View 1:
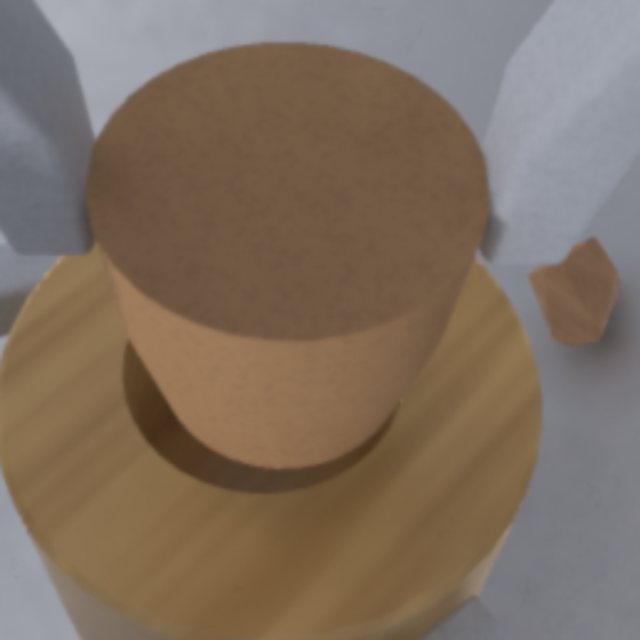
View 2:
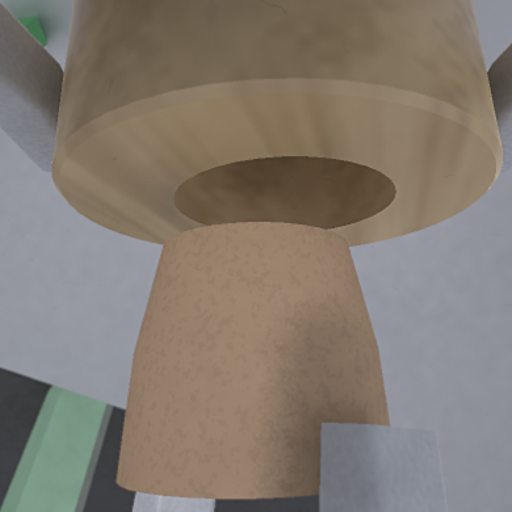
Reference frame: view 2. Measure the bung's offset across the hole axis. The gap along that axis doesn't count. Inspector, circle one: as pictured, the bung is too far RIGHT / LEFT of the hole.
Left
